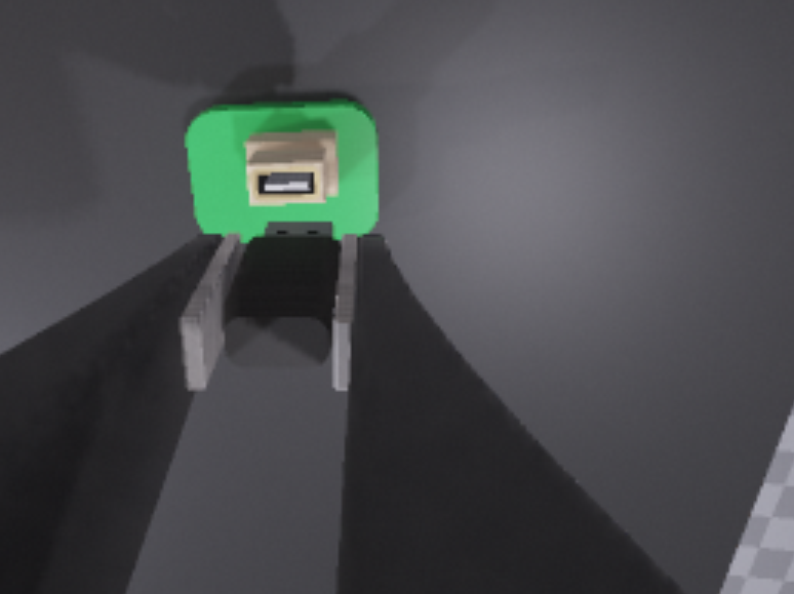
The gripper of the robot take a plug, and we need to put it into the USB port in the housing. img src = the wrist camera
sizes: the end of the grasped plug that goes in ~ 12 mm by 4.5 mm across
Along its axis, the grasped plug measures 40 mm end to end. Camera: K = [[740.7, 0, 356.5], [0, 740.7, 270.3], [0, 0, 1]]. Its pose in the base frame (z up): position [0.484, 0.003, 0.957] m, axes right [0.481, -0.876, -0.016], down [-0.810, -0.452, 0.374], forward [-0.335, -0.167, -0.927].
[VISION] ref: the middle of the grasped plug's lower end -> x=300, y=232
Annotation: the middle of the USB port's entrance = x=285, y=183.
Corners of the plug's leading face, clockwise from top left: x=266, y=221, x=333, y=221, x=333, y=244, x=268, y=244
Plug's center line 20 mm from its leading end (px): x=290, y=279
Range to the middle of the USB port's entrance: 16.4 cm
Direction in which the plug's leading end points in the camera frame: [0.01, -0.41, 0.91]
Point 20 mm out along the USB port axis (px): x=275, y=211
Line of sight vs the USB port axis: 16.5°
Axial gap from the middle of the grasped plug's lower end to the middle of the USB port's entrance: 29.3 mm
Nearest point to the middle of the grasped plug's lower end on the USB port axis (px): x=269, y=226
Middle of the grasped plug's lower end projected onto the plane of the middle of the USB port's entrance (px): x=312, y=189
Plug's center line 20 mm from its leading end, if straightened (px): x=289, y=274
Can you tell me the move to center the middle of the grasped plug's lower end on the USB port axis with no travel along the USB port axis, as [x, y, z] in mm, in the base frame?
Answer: [-1.7, 5.5, 0.0]
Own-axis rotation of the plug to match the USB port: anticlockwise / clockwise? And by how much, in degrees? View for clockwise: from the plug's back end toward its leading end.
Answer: Anticlockwise, 2.3°
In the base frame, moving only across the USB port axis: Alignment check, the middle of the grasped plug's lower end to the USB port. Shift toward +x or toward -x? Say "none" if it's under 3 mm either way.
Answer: none
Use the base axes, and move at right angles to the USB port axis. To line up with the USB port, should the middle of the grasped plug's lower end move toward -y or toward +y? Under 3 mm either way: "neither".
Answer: +y
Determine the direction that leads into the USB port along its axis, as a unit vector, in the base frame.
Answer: [0.00, 0.00, -1.00]
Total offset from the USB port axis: 5.8 mm
